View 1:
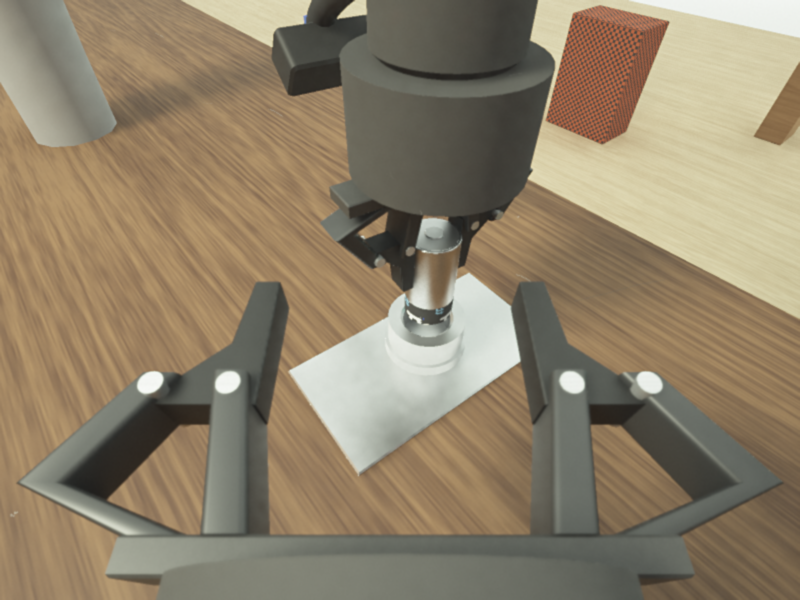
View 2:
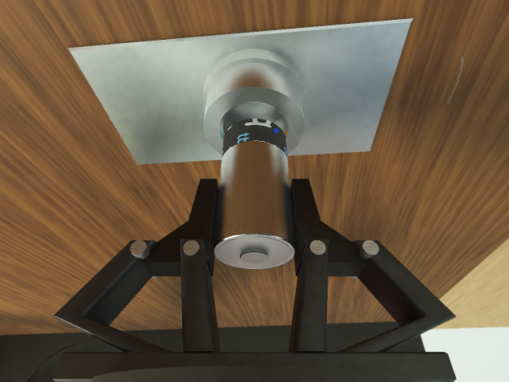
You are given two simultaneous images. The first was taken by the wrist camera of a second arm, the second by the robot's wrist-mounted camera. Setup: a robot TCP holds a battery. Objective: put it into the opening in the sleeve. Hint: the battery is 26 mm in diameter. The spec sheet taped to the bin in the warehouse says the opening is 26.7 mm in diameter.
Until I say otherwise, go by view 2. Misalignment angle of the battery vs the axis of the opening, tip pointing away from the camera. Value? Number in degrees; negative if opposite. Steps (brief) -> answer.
Tip at [254, 142]
50 mm back along its center line: [254, 254]
If it were straight, that would be at [254, 254]
The difference has a component of 0.0 px away from the camera
At about 1.33 px/mm, that's 0.0 / 1.33 = 0.0 mm
Its back end leans asin(0.0 / 50) = 0° that way
Answer: 0
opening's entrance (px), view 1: [427, 316]
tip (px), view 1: [428, 307]
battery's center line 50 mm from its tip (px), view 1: [434, 234]
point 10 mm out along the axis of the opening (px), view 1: [428, 304]
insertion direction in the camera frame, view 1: [-0.01, 0.69, 0.72]
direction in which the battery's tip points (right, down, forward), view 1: [-0.01, 0.69, 0.72]
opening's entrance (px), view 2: [254, 130]
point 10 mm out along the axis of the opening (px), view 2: [253, 147]
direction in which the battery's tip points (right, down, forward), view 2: [0.00, -0.81, 0.59]
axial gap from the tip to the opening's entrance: 7.2 mm
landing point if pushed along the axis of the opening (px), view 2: [254, 130]
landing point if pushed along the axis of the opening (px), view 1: [427, 316]
